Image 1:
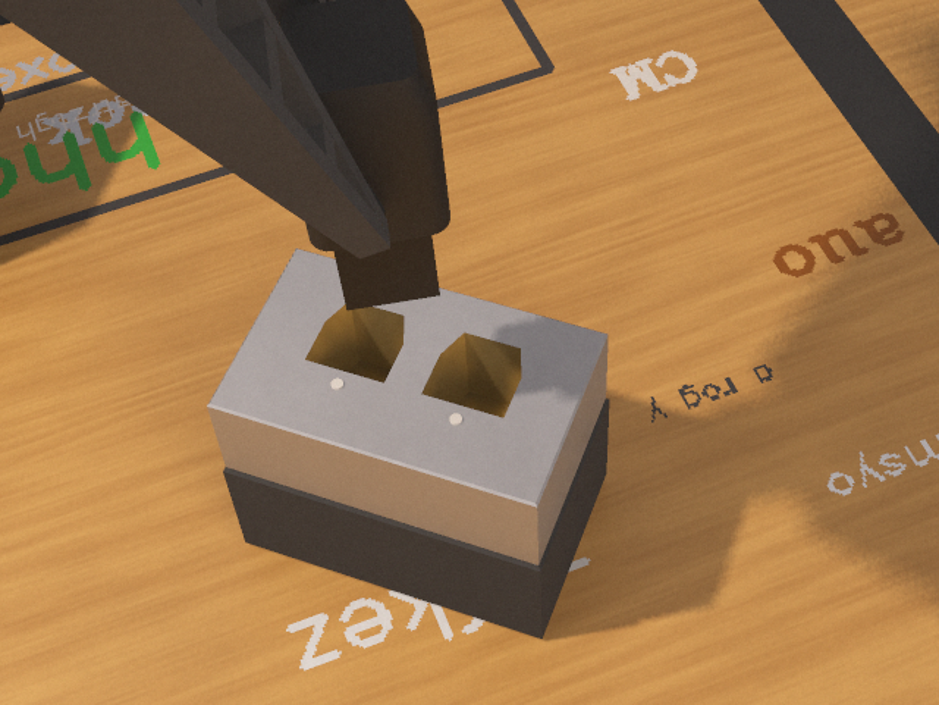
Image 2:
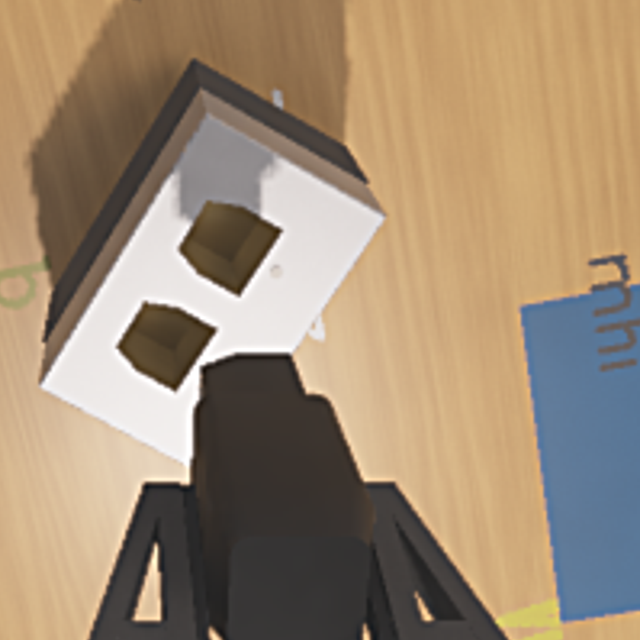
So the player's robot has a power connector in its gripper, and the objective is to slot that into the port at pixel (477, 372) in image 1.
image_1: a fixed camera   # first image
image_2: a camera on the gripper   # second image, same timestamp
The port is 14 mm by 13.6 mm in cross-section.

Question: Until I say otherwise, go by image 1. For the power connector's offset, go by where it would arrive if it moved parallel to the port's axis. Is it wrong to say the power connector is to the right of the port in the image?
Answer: Yes
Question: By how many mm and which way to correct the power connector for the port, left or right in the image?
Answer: 11.8 mm right
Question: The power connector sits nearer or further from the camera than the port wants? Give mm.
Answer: Nearer, 1.2 mm.
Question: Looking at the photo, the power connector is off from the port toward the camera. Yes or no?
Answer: Yes
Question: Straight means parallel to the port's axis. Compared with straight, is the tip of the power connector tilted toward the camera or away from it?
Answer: The tip is tilted 2.5° away from the camera.
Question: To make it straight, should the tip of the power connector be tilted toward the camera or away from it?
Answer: The tip should be tilted 2.5° toward the camera.
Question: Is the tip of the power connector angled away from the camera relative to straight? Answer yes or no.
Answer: yes
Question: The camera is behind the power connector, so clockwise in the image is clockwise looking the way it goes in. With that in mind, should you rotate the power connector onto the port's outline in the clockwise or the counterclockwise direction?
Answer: Rotate it in the clockwise direction.
